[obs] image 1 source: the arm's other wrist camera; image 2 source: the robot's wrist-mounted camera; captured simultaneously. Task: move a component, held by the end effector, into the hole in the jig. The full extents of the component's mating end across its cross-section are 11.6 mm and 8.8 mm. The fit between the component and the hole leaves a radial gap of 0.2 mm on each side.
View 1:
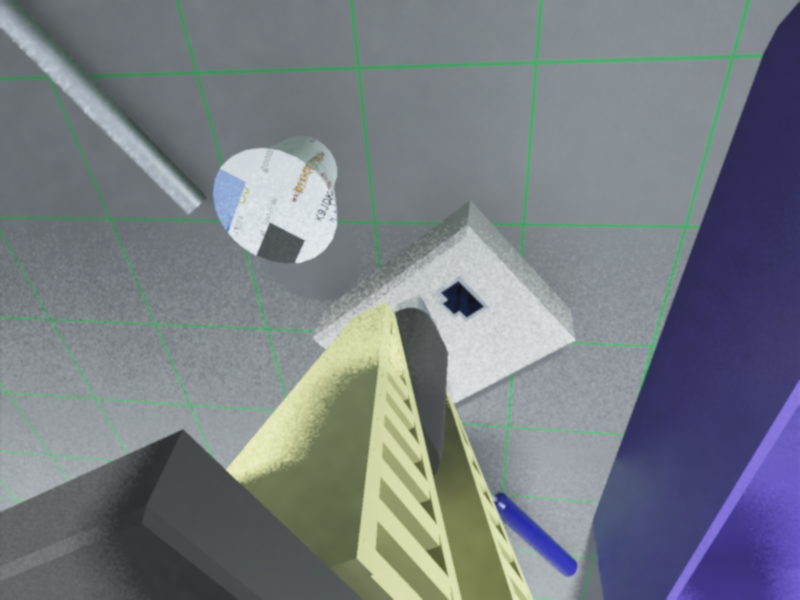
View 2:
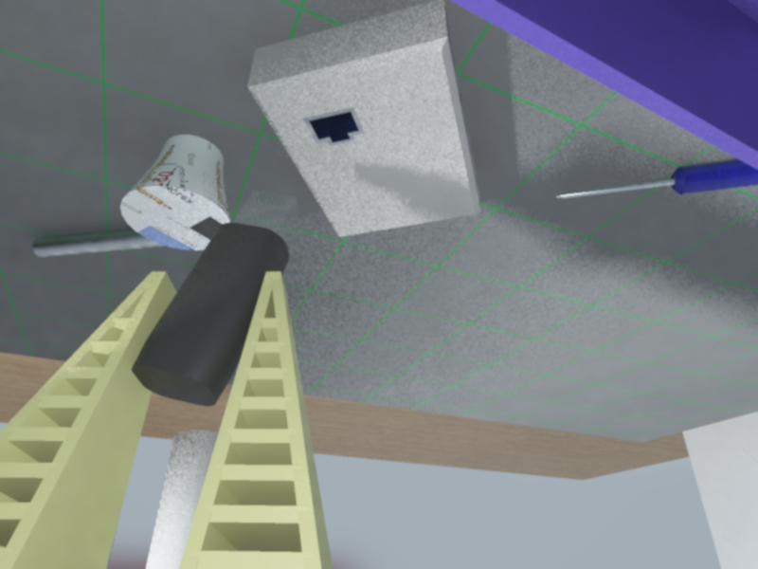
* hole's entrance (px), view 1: (462, 299)
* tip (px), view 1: (418, 318)
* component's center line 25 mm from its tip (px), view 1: (409, 363)
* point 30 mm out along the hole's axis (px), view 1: (455, 369)
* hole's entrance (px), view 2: (334, 125)
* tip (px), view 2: (277, 203)
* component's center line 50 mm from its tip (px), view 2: (185, 366)
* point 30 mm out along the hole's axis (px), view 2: (327, 213)
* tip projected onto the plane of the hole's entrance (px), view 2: (286, 138)
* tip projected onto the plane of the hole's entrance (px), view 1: (428, 268)
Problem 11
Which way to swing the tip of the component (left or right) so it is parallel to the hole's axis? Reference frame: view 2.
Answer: left
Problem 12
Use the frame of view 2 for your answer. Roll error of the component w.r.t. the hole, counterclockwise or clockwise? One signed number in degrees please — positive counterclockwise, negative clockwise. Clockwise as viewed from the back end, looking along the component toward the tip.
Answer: -15
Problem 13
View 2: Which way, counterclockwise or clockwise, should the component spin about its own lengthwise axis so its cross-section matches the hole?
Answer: counterclockwise
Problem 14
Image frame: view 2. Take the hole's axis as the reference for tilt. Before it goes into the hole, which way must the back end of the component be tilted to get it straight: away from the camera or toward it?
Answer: The back end must be tilted 7° away from the camera.
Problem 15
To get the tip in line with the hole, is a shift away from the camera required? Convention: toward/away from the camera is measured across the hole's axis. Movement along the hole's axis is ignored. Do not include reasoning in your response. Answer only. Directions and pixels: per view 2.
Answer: no
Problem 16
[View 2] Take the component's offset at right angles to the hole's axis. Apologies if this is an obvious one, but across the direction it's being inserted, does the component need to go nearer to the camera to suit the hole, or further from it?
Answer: nearer
